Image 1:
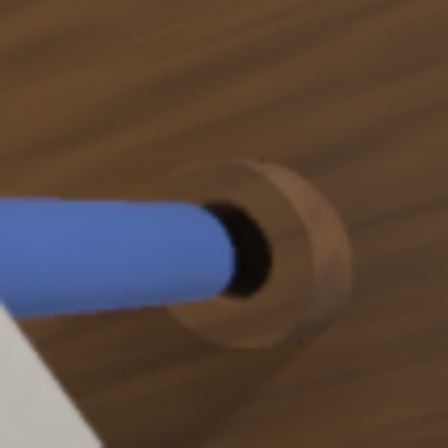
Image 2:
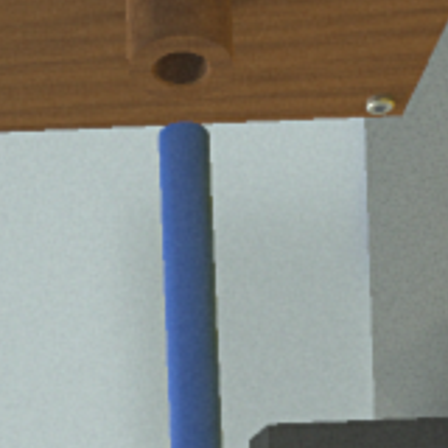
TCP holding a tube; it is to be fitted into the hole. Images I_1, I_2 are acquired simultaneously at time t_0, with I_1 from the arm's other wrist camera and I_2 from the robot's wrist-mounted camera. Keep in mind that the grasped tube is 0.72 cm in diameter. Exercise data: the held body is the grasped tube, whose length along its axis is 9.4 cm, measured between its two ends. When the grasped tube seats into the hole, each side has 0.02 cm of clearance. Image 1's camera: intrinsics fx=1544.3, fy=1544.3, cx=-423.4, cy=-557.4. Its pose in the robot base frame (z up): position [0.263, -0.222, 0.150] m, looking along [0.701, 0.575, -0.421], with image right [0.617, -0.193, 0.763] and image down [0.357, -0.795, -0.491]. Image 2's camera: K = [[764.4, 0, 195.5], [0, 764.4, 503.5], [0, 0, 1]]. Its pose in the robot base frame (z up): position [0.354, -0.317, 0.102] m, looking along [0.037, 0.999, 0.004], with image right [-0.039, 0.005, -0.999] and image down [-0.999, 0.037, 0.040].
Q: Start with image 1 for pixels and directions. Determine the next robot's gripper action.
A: It's lined up and straight, so push it straight in.
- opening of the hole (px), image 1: (224, 250)
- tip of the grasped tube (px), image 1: (188, 251)
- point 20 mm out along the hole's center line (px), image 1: (142, 252)
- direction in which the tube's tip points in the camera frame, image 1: [0.62, 0.36, 0.70]
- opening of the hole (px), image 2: (181, 70)
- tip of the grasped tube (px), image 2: (183, 135)
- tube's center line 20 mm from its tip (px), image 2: (189, 276)
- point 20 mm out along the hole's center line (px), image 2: (186, 210)
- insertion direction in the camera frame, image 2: [-0.04, -1.00, 0.04]
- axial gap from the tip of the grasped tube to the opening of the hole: 9.3 mm
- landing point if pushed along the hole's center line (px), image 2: (181, 70)
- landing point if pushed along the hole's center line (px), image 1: (224, 250)
